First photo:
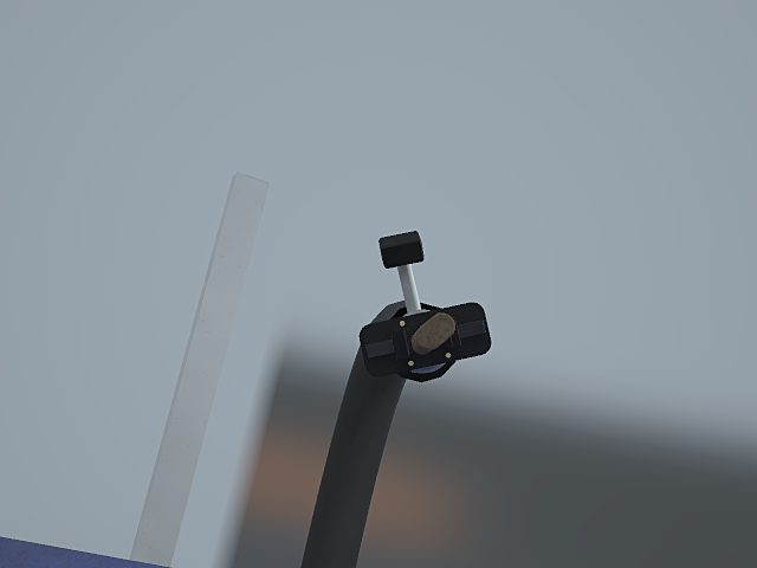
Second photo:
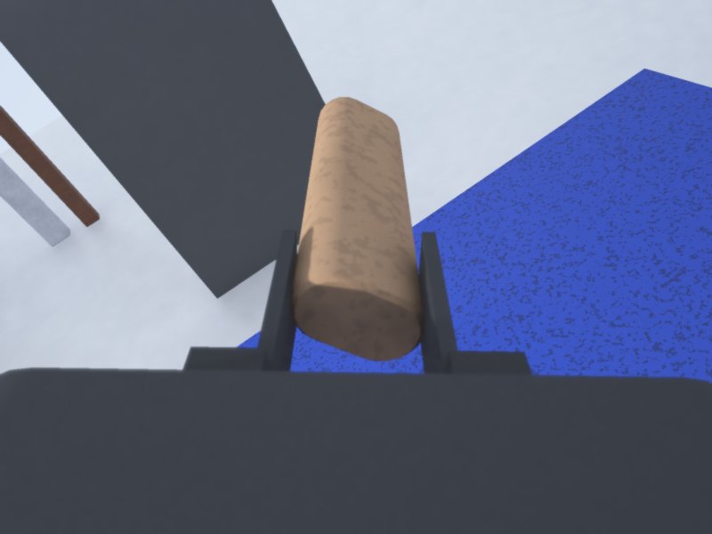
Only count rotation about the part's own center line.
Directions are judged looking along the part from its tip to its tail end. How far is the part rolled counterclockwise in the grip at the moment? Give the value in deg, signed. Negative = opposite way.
26
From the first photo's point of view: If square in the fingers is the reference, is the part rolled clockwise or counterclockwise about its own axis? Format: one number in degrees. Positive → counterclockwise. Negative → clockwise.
26
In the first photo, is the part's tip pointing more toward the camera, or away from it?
Toward
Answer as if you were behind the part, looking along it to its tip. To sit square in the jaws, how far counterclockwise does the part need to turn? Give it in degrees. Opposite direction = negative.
26
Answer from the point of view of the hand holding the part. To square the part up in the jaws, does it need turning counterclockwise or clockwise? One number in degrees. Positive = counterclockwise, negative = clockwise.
26
